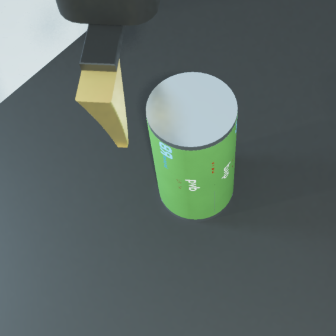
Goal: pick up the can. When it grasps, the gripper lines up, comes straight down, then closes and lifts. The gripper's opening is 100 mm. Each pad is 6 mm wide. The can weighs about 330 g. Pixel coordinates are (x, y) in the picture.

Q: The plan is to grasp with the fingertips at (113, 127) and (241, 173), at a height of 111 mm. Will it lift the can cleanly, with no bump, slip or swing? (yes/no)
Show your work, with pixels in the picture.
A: Way in: clear.
The fingers overlap it by 11 mm from their tips.
They meet a corner or a slope.
That's too steep for friction to hold.
Answer: no
